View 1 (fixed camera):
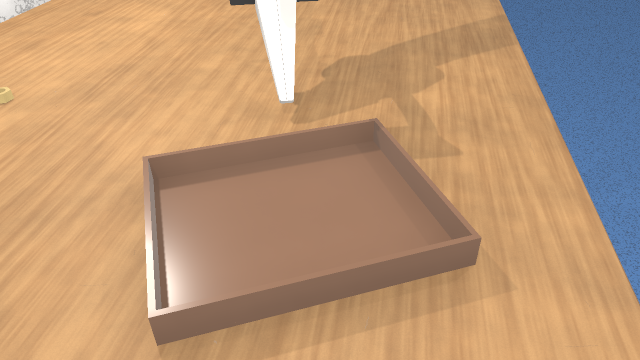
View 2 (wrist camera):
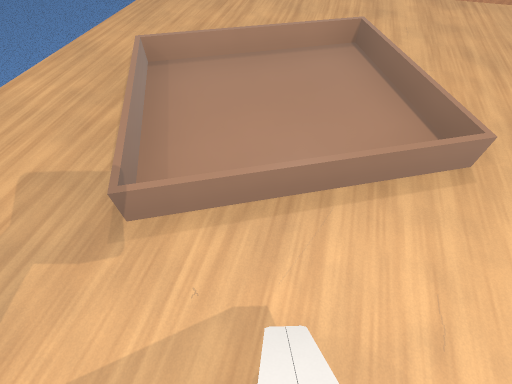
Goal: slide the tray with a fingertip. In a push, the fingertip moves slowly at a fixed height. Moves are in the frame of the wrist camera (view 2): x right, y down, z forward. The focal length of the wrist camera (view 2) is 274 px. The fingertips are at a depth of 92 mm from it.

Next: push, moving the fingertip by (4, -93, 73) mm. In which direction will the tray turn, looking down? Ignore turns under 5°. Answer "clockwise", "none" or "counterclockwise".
none

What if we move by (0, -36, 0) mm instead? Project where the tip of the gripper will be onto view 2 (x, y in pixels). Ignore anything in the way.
(284, 224)
